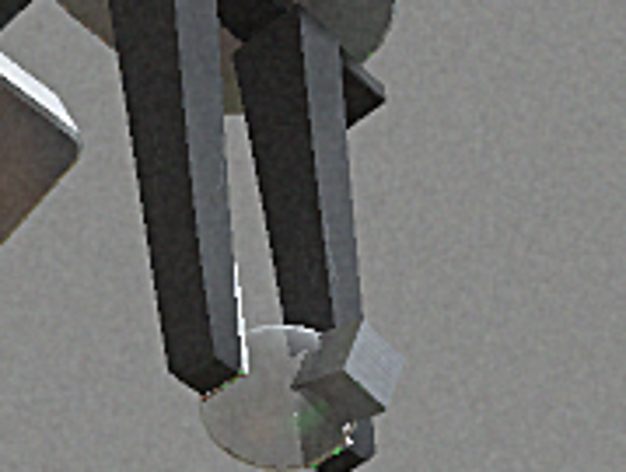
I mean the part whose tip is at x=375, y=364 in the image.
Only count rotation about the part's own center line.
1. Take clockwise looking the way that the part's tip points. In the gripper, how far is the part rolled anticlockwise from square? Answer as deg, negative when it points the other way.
+12
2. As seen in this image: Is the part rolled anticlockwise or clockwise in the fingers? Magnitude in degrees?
clockwise, 12°
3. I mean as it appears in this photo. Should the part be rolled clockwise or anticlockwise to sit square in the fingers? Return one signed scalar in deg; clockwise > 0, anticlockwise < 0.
-12
